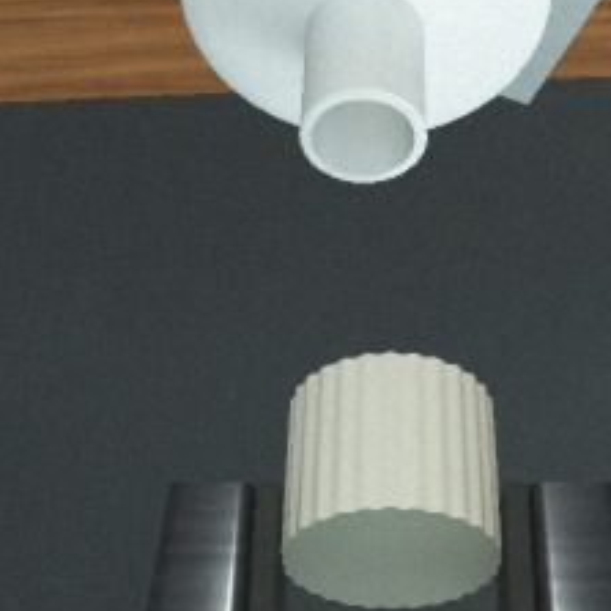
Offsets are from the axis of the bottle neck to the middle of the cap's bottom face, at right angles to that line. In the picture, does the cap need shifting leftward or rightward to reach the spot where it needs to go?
It needs shifting leftward.
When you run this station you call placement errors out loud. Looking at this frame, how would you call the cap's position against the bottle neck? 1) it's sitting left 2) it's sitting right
2
